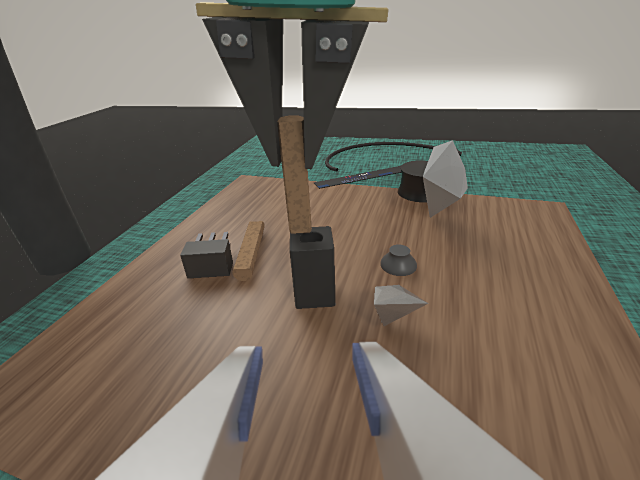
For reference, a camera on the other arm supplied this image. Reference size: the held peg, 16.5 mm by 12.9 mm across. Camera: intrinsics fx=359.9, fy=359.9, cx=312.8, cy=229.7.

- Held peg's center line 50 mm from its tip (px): [294, 165]

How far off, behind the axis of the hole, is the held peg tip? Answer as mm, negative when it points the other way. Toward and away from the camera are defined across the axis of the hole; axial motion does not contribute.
5.8

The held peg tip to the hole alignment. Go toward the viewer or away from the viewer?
Toward

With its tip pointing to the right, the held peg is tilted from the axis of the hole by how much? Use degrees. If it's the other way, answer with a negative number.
0
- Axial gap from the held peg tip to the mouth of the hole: 4.3 mm
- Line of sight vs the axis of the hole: 58°

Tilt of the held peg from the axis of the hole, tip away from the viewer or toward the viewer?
Away
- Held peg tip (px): [300, 229]
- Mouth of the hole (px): [311, 237]
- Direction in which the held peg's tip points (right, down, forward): [0.06, 0.83, 0.55]
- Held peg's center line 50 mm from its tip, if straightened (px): [295, 163]
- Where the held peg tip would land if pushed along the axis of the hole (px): [300, 234]
